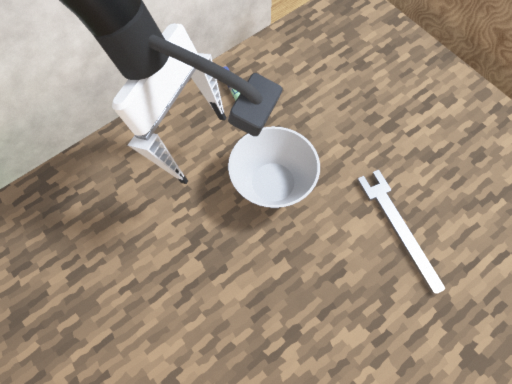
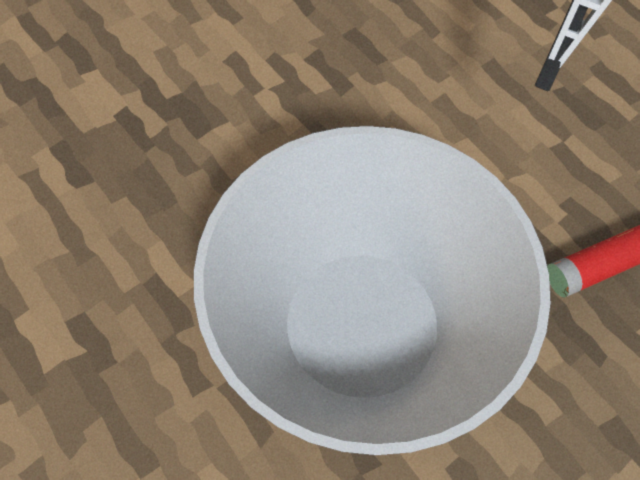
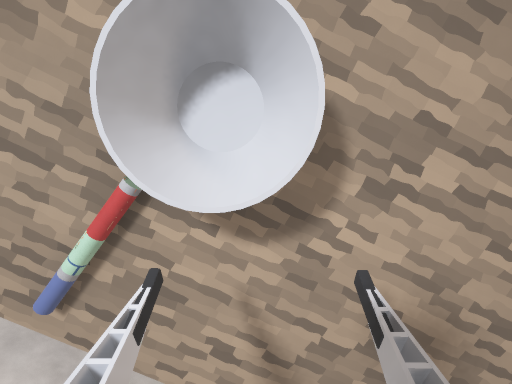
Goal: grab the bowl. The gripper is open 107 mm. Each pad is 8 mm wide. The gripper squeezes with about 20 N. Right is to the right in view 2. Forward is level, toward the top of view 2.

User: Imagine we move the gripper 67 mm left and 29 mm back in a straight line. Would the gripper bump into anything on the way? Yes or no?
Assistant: No
